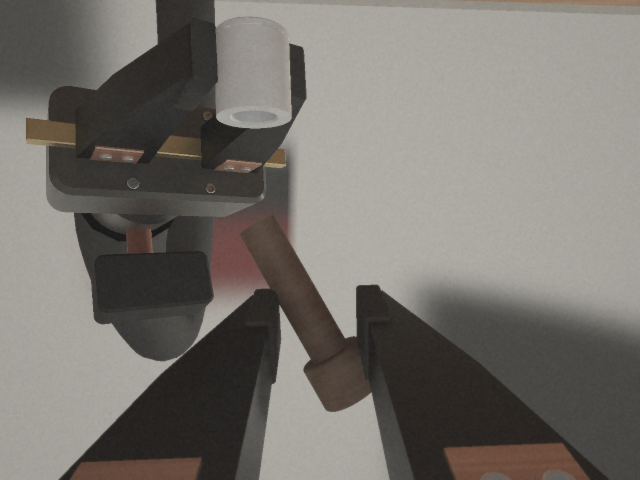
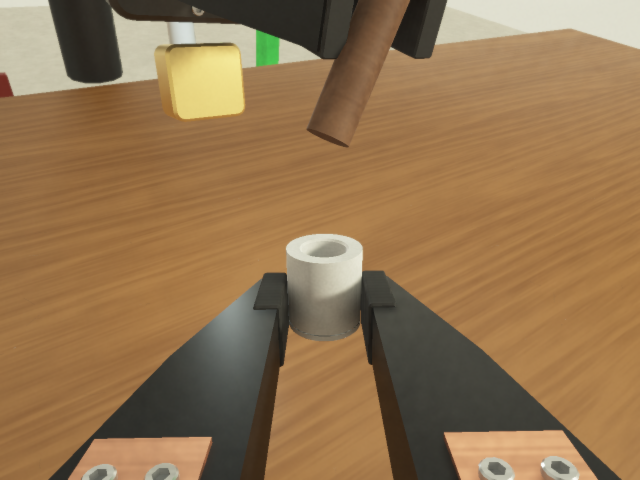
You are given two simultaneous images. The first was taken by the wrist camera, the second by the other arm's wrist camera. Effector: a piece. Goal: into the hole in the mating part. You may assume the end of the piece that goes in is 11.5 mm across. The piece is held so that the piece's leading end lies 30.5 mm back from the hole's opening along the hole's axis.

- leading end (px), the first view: x=257, y=225
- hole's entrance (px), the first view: x=254, y=118
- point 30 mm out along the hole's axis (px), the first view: x=257, y=222
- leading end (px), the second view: x=327, y=138
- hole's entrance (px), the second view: x=324, y=247
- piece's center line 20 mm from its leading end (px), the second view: x=359, y=61
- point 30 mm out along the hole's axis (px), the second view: x=323, y=138
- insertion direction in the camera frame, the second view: [0.01, 0.93, 0.37]
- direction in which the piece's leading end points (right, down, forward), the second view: [-0.39, 0.92, 0.09]
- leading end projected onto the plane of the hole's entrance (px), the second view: x=327, y=250
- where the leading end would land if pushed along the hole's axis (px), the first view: x=253, y=120
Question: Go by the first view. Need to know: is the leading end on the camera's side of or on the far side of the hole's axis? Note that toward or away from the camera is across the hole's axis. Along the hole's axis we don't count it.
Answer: far side
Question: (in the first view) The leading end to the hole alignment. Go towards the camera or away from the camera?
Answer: towards
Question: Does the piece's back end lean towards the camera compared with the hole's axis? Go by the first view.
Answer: yes
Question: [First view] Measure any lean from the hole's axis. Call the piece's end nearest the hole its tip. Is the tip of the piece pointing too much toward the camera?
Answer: No
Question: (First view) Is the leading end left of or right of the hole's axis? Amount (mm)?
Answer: 0.2 mm left
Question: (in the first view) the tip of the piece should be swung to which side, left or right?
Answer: right
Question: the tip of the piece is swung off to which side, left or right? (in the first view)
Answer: left
